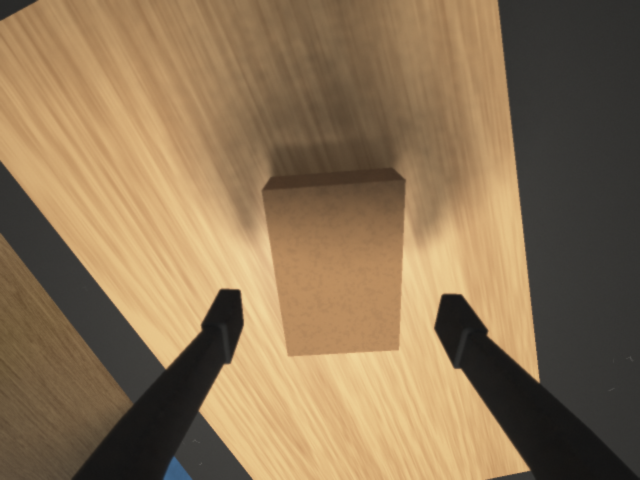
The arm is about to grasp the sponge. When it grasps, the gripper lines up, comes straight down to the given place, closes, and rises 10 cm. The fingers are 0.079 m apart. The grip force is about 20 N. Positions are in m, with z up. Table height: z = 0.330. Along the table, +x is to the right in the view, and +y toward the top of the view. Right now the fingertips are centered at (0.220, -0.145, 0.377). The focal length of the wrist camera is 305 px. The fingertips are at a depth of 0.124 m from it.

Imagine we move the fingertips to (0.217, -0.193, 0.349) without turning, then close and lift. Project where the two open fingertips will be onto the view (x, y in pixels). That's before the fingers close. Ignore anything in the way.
(259, 346) and (401, 349)

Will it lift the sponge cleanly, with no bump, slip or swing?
Yes

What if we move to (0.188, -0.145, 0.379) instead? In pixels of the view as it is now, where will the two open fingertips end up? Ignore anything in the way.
(163, 309) and (359, 313)

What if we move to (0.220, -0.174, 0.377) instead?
(249, 361) and (426, 365)
